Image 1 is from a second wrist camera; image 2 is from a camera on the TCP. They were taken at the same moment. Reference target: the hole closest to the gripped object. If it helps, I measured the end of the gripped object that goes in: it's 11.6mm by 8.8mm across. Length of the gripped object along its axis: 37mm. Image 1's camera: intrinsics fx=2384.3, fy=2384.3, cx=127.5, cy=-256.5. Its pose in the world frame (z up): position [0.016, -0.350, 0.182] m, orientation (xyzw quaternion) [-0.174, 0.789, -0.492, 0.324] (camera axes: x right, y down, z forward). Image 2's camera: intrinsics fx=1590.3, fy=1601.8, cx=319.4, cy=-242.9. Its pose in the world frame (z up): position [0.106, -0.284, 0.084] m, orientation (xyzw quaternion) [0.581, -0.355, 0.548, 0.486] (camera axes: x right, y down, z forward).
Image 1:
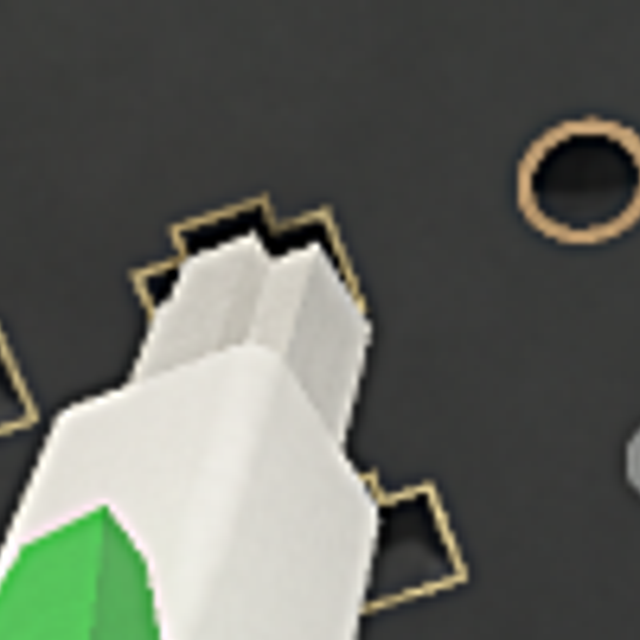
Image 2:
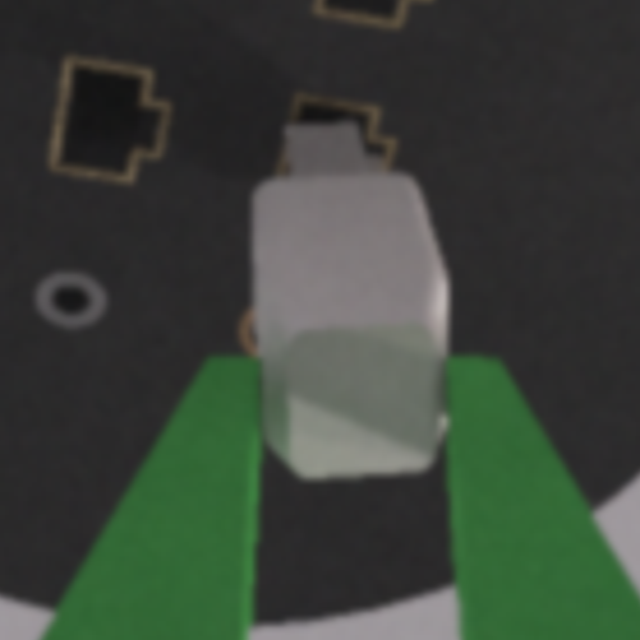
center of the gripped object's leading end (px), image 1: x=264, y=314
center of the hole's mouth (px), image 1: x=249, y=292
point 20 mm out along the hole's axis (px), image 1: x=278, y=485
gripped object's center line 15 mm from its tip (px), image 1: x=216, y=467
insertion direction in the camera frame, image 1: [-0.03, -0.32, 0.95]
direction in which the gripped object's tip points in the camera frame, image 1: [0.23, -0.36, 0.90]
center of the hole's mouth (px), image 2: x=324, y=156
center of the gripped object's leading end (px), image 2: x=322, y=182
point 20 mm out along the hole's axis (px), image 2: x=323, y=309
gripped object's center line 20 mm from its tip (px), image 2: x=341, y=286
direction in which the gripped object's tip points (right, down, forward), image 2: [-0.08, -0.17, 0.98]
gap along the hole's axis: 2.9 mm
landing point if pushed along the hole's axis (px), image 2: x=322, y=162
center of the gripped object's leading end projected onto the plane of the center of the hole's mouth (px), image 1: x=260, y=289
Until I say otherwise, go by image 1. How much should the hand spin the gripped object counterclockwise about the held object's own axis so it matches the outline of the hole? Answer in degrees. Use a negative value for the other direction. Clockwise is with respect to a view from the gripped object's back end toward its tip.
-12
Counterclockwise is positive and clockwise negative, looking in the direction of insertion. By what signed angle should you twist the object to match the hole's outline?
-12°
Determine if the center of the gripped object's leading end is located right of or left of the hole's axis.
right
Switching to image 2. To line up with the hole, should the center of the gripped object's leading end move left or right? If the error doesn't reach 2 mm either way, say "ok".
ok
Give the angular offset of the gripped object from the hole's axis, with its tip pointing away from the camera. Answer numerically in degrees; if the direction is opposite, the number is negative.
+15
